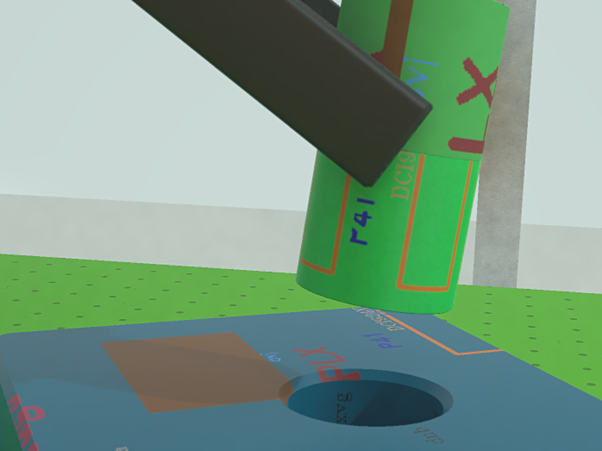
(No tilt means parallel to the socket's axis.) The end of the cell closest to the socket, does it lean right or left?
It leans left.
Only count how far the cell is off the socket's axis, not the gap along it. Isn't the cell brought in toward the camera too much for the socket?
Yes
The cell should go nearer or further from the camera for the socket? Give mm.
Further, 3 mm.
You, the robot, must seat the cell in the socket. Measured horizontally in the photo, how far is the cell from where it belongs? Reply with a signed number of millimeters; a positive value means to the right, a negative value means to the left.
+1 mm
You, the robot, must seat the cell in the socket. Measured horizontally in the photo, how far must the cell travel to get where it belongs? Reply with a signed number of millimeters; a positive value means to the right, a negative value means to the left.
-1 mm
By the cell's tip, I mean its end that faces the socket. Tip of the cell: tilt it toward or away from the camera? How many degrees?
Away, 2°
